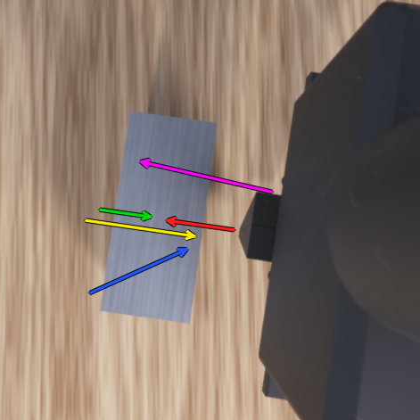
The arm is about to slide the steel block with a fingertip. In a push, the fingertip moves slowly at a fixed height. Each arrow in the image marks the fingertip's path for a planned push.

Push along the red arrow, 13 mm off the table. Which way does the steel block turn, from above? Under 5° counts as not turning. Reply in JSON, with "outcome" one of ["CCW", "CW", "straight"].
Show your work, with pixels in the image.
The push goes from (233, 229) to (167, 220).
In the image, it goes mostly left.
The center of mass is at (161, 218).
The push's line passes through the center of mass.
Pushing left, through the center of mass, slides it with almost no turn.
Answer: {"outcome": "straight"}
